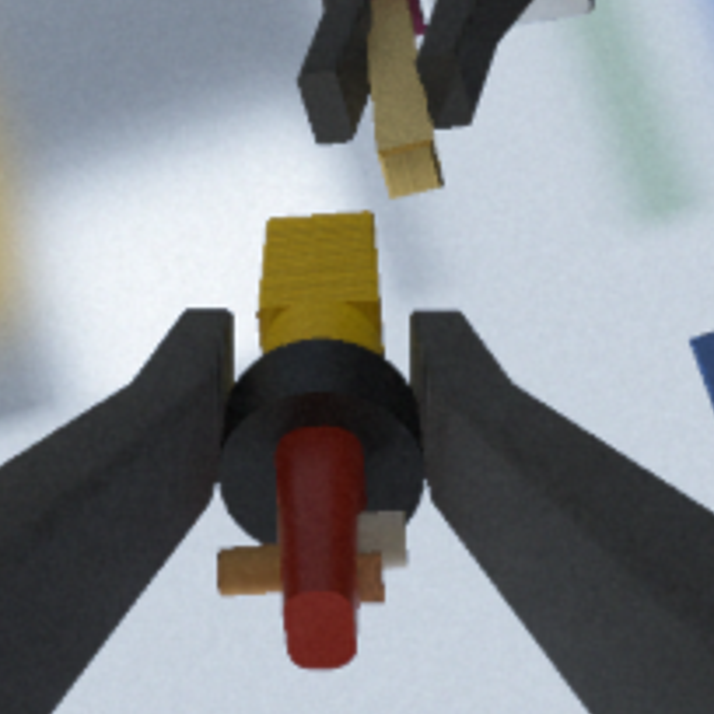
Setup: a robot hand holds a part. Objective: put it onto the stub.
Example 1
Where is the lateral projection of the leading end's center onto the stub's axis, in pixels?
(415, 201)

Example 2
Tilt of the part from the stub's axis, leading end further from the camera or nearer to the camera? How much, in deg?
Further, 1.2°

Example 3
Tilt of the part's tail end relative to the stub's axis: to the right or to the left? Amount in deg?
Left, 0.2°

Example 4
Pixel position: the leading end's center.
(323, 260)

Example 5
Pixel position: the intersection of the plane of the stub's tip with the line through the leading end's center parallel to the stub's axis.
(323, 228)

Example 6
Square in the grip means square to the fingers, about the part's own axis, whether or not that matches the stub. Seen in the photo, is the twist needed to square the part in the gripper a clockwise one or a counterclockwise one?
It's a clockwise twist.

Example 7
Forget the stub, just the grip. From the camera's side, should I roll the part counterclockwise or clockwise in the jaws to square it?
clockwise

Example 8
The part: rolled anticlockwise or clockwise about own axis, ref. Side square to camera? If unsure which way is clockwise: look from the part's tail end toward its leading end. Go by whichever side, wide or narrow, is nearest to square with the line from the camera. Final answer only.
Anticlockwise

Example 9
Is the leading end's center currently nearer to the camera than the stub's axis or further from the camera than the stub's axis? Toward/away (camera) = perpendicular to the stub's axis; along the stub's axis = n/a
Further

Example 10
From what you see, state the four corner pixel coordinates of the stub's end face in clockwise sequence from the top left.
(382, 157), (429, 146), (439, 186), (394, 197)

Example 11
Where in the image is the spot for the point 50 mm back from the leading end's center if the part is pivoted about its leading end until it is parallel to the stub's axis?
(323, 520)

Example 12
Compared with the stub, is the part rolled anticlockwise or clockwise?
Clockwise

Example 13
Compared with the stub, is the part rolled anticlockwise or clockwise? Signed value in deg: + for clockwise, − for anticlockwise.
10.5

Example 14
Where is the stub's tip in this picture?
(411, 172)

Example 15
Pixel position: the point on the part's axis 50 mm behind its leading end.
(321, 512)
